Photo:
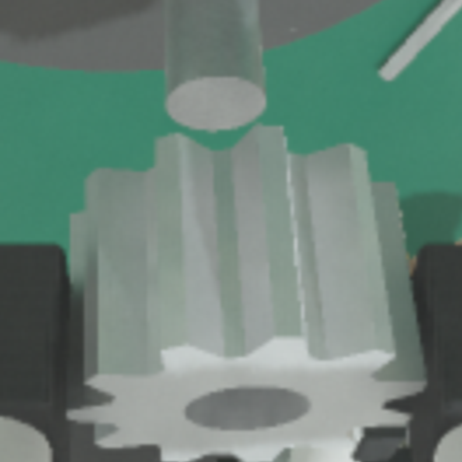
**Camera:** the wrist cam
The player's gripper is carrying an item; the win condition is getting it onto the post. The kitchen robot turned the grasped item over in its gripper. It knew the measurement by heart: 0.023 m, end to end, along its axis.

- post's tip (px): [216, 104]
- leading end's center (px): [233, 215]
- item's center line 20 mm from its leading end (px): [245, 381]
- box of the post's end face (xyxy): [166, 76, 266, 130]
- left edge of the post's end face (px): [166, 107]
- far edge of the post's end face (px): [218, 130]
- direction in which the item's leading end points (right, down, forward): [-0.04, -0.84, 0.54]
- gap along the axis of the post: 14.6 mm
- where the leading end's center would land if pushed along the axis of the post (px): [227, 108]
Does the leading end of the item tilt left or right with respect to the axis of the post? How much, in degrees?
0°
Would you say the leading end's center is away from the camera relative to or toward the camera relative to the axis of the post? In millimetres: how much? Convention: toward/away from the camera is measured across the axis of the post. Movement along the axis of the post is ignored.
away, 1.1 mm
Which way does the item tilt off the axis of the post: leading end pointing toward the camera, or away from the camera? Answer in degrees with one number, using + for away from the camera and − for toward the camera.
+2
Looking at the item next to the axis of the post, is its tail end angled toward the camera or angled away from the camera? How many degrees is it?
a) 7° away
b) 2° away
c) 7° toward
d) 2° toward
d
